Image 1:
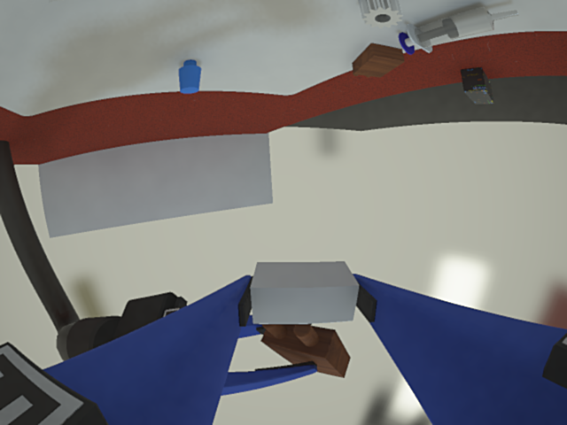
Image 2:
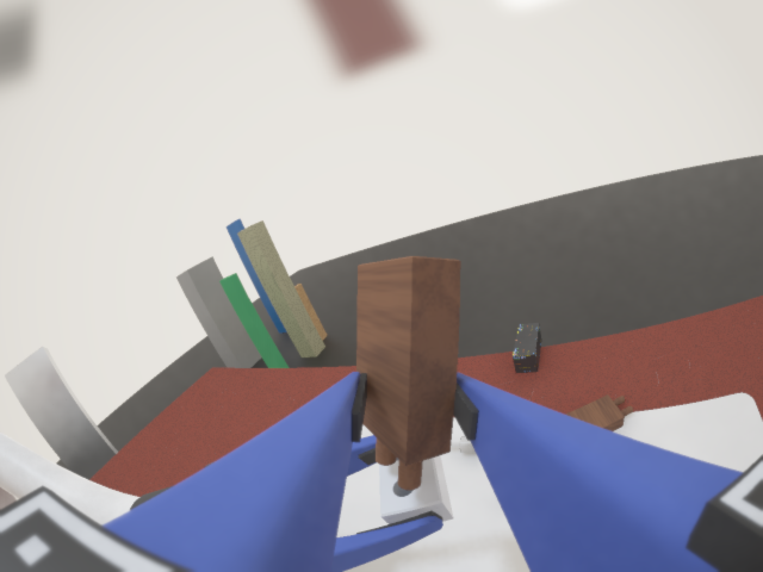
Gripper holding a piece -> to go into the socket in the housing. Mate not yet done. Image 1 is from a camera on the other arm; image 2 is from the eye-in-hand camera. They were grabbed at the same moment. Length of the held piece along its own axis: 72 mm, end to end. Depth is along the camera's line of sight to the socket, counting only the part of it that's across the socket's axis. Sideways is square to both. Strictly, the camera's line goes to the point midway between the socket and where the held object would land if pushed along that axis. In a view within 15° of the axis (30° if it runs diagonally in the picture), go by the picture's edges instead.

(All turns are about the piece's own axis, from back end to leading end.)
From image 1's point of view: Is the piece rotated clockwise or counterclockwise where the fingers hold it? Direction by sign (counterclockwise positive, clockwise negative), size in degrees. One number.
-25.9
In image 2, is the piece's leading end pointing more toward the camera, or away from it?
Away
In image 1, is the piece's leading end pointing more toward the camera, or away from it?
Toward
